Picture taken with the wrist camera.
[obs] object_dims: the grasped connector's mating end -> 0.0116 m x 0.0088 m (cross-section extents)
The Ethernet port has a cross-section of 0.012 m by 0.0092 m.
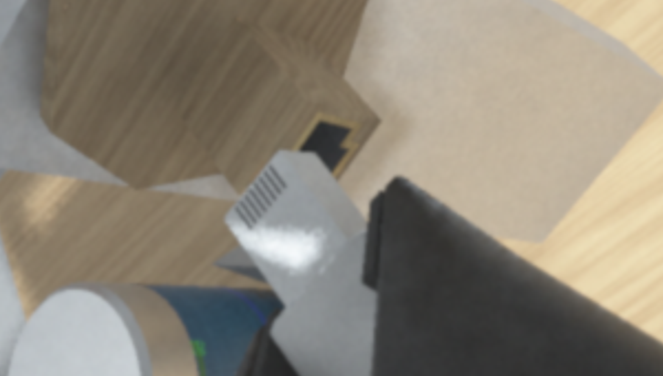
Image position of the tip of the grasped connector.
(268, 184)
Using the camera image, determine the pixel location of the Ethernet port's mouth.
(312, 157)
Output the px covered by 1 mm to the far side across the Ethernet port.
4.3
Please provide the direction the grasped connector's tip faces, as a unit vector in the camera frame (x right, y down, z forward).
[-0.60, -0.73, 0.32]
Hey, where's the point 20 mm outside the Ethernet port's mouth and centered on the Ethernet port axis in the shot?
(391, 254)
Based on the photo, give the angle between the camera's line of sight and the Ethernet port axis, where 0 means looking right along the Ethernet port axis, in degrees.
54
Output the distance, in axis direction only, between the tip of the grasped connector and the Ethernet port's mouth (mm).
10
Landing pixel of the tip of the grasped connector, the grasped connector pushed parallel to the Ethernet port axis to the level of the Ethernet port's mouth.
(229, 132)
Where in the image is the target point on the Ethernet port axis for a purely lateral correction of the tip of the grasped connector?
(350, 204)
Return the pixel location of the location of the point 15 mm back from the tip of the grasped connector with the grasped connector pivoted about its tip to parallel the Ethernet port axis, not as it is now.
(334, 270)
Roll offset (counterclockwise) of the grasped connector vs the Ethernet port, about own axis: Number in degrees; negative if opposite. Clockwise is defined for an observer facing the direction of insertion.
0
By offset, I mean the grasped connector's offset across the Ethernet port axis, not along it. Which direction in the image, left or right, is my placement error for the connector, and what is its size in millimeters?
Left, 7 mm
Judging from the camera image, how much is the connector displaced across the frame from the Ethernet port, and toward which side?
7 mm toward the left
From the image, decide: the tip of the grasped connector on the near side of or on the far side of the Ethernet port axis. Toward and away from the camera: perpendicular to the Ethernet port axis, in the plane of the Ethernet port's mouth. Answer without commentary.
near side
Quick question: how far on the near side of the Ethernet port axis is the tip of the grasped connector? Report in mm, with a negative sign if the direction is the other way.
15
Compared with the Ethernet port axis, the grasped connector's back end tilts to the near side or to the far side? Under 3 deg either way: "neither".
far side
